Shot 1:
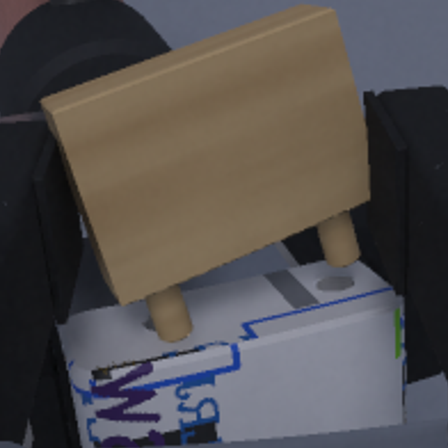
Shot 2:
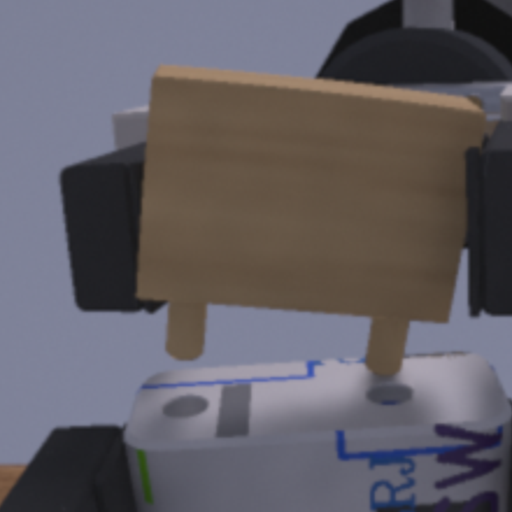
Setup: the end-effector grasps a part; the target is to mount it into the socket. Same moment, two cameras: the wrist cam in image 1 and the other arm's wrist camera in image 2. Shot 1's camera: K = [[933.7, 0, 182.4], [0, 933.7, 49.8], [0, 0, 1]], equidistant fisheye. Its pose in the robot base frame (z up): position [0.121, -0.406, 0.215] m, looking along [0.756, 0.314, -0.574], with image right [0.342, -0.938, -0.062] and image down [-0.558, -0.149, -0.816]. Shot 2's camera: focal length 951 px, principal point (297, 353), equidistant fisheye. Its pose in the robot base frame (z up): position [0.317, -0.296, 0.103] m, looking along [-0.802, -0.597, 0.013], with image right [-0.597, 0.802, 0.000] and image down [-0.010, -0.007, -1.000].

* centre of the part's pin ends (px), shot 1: (262, 297)
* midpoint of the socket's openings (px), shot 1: (251, 302)
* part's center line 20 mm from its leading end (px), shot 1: (226, 181)
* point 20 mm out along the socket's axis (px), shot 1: (239, 184)
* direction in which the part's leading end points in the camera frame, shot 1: [0.29, 0.94, 0.19]
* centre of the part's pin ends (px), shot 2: (284, 362)
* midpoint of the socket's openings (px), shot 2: (287, 399)
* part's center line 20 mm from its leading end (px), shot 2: (300, 229)
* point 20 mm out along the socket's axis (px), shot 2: (276, 264)
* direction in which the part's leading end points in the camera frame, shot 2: [-0.12, 0.90, 0.42]
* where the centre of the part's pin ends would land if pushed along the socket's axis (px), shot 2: (285, 381)
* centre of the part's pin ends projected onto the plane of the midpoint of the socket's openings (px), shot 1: (264, 316)

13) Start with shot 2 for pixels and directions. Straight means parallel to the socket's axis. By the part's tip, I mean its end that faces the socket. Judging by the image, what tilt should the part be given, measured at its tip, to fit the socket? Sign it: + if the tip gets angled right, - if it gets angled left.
10°

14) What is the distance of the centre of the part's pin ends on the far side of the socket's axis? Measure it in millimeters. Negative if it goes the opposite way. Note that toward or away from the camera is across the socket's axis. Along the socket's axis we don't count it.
5.7

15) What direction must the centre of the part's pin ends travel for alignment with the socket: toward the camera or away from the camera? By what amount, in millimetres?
toward, 5.7 mm

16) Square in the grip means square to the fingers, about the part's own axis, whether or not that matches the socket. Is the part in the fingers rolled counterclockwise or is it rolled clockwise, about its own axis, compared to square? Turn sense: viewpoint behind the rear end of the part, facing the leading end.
counterclockwise

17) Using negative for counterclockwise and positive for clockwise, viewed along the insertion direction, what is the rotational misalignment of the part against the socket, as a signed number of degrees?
-3°

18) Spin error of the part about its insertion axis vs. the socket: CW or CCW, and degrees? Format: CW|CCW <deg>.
CCW 3
